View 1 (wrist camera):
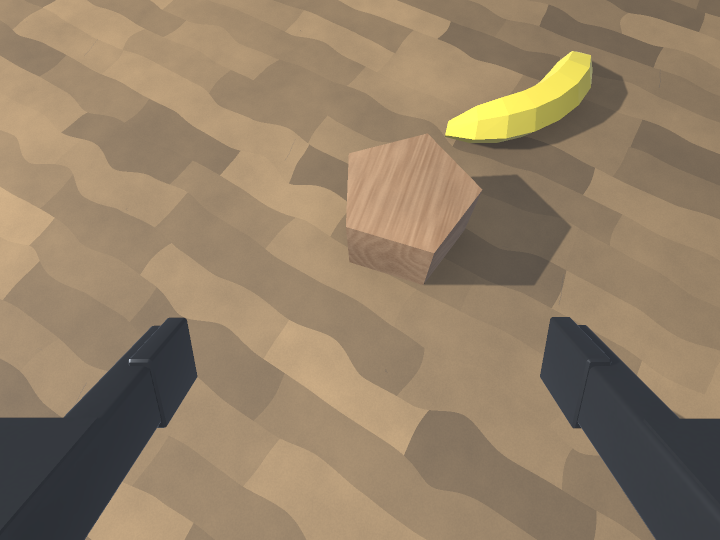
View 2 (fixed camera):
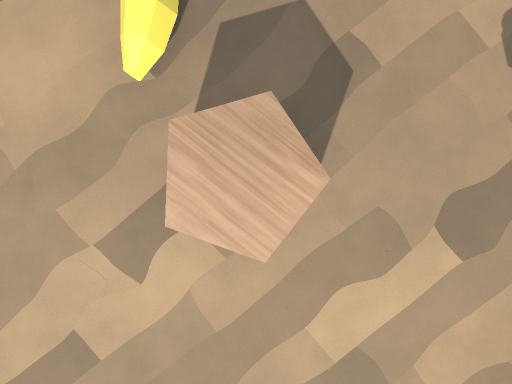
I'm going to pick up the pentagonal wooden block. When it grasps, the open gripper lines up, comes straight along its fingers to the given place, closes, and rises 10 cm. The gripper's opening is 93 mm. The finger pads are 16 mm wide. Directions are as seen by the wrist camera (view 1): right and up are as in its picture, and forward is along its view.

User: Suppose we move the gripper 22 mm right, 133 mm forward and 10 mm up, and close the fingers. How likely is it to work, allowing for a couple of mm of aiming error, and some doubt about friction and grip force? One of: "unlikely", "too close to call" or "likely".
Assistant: unlikely

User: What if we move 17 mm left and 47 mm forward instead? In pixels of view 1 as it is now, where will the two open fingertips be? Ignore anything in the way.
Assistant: [198, 324] and [443, 324]

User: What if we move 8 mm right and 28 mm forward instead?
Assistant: [250, 332] and [531, 331]

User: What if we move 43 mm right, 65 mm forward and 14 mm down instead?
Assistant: [356, 353] and [578, 353]

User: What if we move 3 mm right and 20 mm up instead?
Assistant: [205, 272] and [557, 270]

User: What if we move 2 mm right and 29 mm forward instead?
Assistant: [233, 331] and [510, 331]

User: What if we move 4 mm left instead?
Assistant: [179, 348] and [530, 347]

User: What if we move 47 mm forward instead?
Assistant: [242, 324] and [488, 324]
